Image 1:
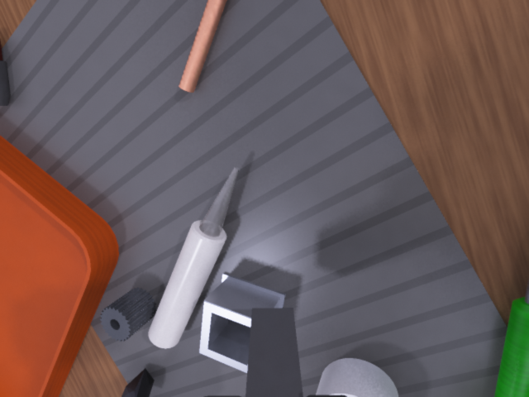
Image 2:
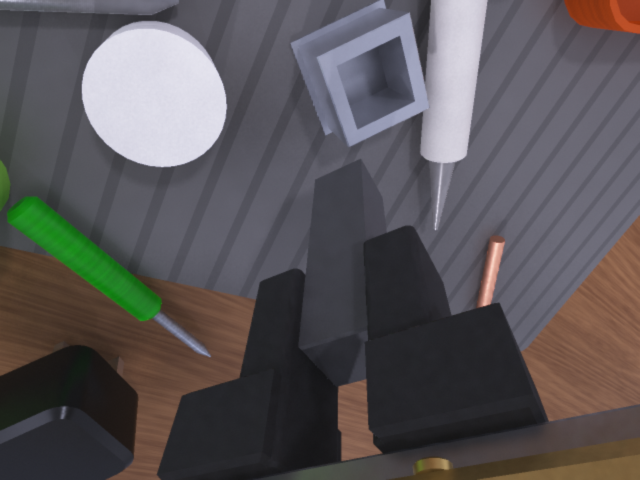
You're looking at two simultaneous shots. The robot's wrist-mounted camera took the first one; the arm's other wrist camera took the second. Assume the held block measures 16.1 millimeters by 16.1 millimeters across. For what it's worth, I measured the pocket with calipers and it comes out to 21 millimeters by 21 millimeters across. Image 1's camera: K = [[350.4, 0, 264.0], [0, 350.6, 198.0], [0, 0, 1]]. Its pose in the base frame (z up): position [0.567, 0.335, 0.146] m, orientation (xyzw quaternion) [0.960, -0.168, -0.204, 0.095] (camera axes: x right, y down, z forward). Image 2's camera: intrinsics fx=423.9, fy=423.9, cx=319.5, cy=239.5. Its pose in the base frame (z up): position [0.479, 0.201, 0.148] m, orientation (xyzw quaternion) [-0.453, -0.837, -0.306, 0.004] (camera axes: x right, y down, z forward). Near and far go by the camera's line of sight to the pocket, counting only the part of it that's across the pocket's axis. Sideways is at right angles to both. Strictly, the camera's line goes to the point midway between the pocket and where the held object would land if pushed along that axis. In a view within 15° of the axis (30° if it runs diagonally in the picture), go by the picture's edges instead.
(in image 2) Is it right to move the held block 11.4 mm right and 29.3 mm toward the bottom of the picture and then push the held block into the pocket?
No. That move goes the wrong way. Tilt the held block's tail end 19.0 degrees right and 7.9 degrees toward the top of the picture, pivoting on its tip. Roll it 9.2 degrees clockwise, as seen from its tail end. Move the held block 11.4 mm right and 29.3 mm toward the top of the picture. Then push it straight in.

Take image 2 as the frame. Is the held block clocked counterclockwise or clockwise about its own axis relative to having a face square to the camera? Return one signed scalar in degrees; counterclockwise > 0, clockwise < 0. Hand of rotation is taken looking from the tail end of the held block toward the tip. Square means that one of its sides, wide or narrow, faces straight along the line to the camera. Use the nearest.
26.0

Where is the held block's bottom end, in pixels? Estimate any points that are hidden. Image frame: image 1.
[272, 324]

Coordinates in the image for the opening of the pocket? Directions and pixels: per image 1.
[229, 339]

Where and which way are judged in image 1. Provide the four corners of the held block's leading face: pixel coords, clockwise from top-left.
[253, 308], [291, 308], [291, 339], [254, 340]

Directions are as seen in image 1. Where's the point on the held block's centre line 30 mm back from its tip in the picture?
[274, 386]

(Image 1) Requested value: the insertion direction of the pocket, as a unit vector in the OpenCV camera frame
[0.36, -0.25, 0.90]

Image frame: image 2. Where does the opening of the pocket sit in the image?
[377, 84]

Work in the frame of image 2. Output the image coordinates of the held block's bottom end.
[349, 187]

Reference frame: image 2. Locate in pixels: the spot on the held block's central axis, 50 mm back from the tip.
[350, 305]

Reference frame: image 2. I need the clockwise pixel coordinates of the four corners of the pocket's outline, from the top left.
[336, 66], [400, 35], [415, 101], [357, 129]

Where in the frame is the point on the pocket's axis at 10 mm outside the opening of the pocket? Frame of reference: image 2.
[391, 91]

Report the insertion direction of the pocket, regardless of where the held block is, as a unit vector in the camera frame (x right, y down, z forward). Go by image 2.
[-0.28, -0.51, 0.81]

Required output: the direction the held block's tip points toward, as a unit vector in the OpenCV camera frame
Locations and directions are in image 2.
[0.05, -0.64, 0.77]

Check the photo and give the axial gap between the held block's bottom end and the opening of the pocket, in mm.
9.0 mm

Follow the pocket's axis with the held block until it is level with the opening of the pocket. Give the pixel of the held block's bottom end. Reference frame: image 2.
[340, 176]

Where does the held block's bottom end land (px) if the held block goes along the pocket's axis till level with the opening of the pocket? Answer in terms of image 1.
[280, 312]
